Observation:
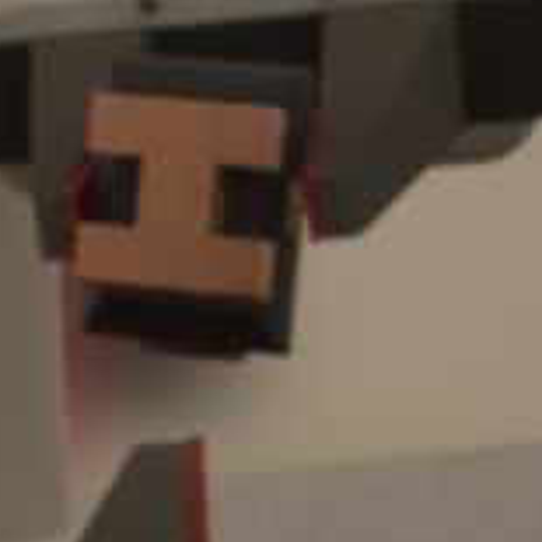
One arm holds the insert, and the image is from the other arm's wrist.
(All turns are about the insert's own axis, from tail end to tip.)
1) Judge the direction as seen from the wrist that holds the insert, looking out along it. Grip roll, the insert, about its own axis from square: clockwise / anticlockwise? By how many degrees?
10° anticlockwise
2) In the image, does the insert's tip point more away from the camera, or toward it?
toward
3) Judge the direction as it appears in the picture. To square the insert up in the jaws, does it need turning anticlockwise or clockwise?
anticlockwise
